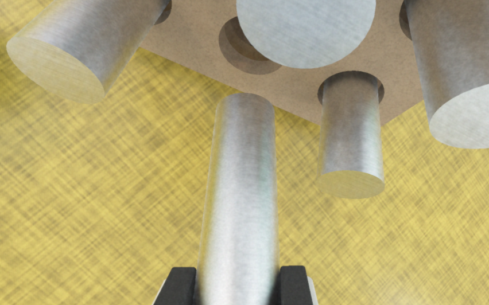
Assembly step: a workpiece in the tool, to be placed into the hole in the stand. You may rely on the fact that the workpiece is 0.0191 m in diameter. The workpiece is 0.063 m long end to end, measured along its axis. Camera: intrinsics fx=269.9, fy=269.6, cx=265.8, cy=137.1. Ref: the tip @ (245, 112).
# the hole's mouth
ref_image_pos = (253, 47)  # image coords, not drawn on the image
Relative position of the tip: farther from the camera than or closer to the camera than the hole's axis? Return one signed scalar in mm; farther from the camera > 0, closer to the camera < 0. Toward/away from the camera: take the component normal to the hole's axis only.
+11.2
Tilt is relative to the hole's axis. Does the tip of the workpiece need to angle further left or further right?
Further right
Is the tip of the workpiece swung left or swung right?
It's swung left.
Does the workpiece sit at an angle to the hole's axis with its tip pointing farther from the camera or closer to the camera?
farther
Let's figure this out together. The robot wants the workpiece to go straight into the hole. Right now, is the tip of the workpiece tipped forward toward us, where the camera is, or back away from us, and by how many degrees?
Back away from us, 2.7 degrees.
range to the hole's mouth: 9.4 cm
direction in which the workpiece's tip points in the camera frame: [-0.01, -0.83, 0.56]
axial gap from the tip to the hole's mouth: 18.0 mm
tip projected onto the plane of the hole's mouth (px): (256, 74)
